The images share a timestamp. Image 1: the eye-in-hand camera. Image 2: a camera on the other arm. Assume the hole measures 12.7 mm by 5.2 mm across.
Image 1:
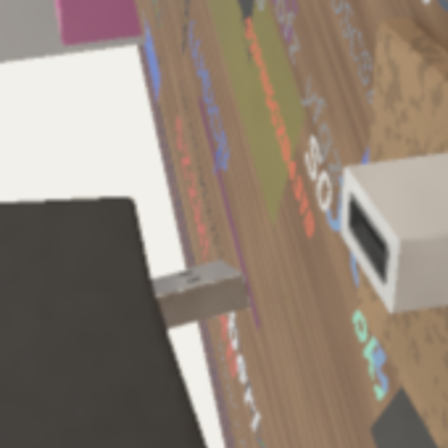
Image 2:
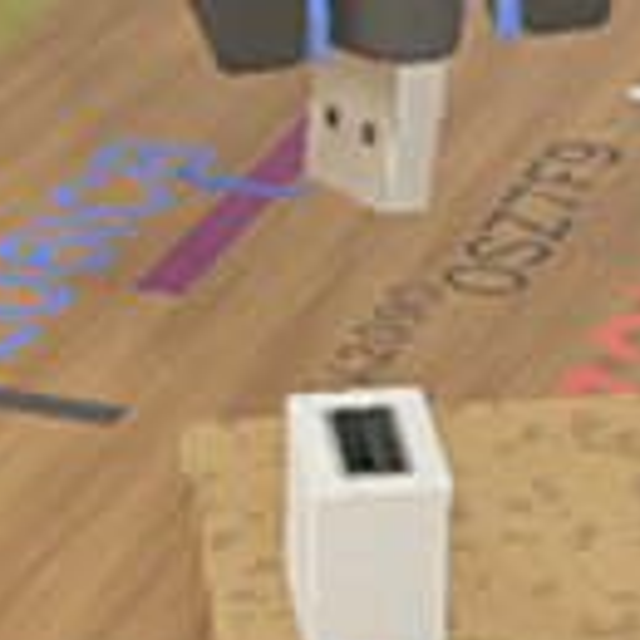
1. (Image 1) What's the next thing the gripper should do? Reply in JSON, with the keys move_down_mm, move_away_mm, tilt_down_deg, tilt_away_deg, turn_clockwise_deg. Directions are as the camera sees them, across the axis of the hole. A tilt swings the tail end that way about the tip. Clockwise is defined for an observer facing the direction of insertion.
{"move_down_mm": -3.5, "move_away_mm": 4.6, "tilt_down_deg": -7, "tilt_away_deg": 1, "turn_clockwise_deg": 27}
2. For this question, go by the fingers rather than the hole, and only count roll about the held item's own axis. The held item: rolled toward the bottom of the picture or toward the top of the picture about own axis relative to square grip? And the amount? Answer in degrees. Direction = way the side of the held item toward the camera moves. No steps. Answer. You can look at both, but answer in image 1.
27.9° up
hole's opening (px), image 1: (367,236)
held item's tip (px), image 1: (236,282)
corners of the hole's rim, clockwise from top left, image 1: (351,196), (387,247), (384,280), (349,227)
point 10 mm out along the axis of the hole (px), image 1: (294,246)
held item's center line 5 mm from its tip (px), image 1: (199,292)
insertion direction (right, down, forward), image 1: [0.99, -0.13, 0.02]
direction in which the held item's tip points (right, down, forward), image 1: [0.97, -0.26, 0.04]
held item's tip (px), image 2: (365,193)
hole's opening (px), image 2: (366,441)
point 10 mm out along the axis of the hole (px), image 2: (370,330)
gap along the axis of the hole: 19.5 mm
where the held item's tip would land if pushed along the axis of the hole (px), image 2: (358,411)
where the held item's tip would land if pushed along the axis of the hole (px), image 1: (384,261)
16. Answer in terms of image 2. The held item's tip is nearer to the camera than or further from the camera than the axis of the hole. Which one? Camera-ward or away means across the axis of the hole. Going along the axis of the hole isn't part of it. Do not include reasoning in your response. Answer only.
further
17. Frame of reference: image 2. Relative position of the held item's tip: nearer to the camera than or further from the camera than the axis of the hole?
further
